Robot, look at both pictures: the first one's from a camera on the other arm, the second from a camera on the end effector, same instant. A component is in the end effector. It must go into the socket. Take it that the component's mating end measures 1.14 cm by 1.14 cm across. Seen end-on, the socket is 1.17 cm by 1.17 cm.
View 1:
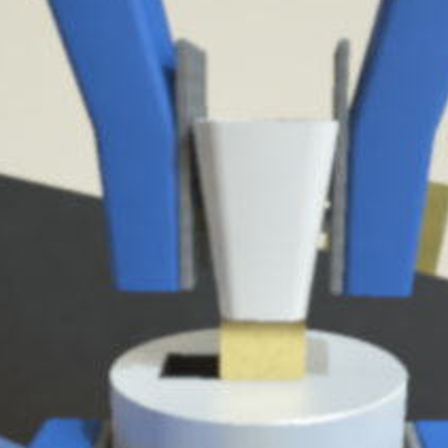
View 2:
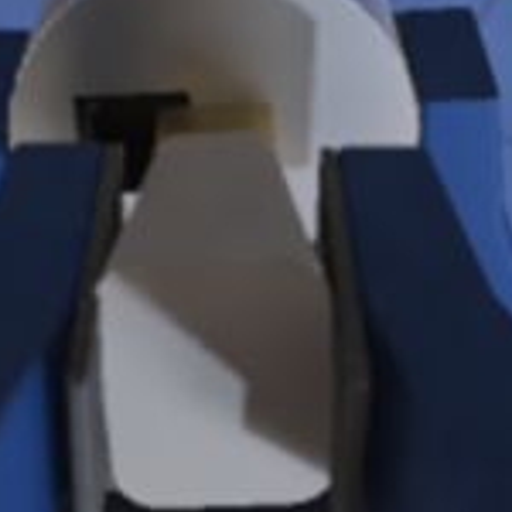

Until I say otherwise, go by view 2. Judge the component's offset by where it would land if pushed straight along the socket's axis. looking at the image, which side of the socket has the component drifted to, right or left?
right
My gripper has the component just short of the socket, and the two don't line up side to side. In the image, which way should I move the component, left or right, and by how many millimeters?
Left, 8.7 mm
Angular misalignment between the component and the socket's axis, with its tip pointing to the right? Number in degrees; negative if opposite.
0
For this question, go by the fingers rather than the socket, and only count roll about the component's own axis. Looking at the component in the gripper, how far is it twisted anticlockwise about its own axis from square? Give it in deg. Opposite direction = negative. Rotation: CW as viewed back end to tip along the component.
+4
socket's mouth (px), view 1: (203, 365)
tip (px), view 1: (262, 367)
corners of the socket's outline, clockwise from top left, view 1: (168, 353), (244, 353), (242, 379), (158, 378)
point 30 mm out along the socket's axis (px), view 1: (201, 156)
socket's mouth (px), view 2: (135, 144)
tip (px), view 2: (219, 150)
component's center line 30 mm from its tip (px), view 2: (217, 348)
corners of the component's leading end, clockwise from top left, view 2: (162, 107), (269, 102), (273, 191), (170, 196)
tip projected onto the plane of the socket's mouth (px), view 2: (219, 149)
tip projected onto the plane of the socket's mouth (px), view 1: (262, 368)
